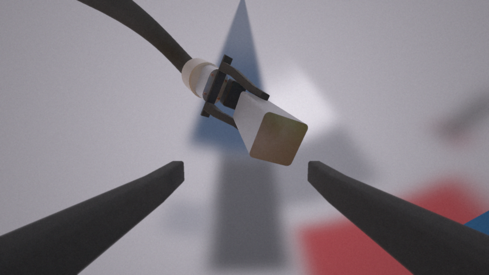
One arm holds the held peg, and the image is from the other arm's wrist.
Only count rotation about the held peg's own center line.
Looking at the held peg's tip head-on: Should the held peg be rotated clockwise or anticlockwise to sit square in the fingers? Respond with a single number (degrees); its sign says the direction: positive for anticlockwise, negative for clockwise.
-5
